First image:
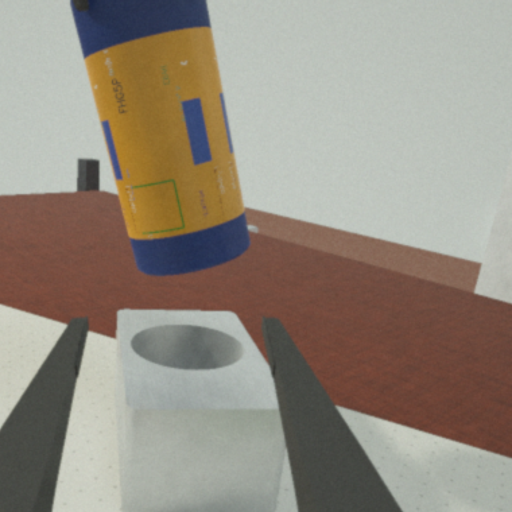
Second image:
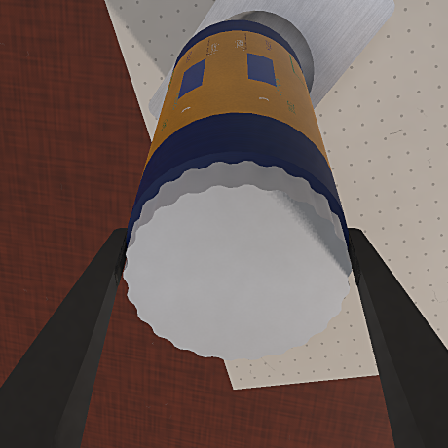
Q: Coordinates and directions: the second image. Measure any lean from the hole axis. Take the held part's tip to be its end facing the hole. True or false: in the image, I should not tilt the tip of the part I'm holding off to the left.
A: True
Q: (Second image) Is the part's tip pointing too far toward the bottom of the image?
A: No
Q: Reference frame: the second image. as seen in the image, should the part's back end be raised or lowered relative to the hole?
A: it should be raised.
